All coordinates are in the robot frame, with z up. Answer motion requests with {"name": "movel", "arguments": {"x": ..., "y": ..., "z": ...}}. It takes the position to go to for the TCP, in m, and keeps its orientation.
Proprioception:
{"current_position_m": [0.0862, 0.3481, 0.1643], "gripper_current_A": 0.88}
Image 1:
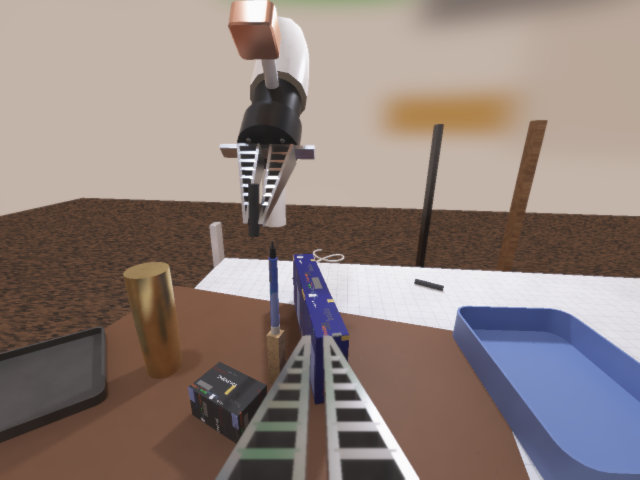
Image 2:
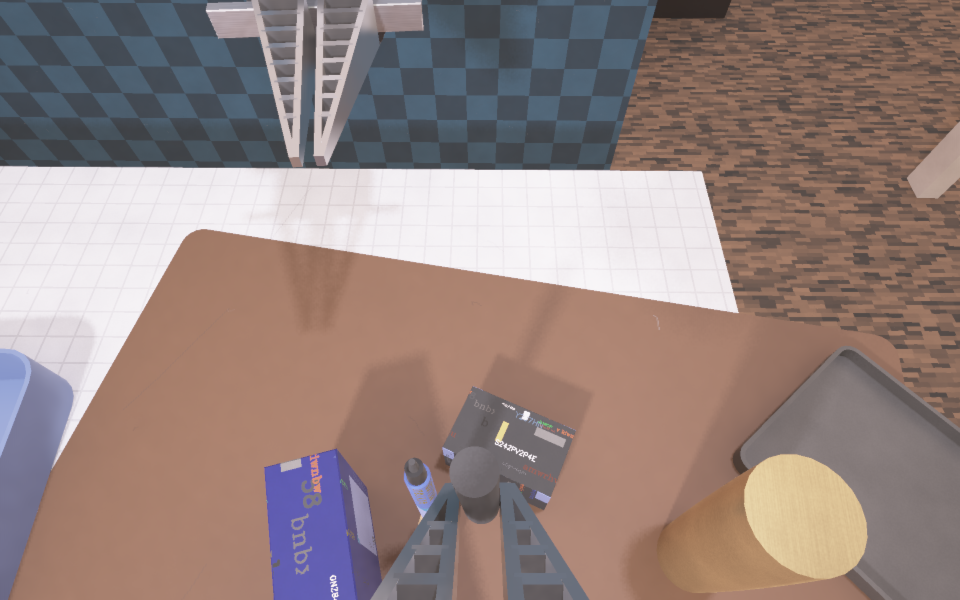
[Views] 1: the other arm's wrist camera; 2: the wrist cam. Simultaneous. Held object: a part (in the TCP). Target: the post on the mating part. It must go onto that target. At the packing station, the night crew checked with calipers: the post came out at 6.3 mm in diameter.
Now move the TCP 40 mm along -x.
{"name": "movel", "arguments": {"x": 0.0462, "y": 0.3481, "z": 0.1643}}
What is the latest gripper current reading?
0.88 A
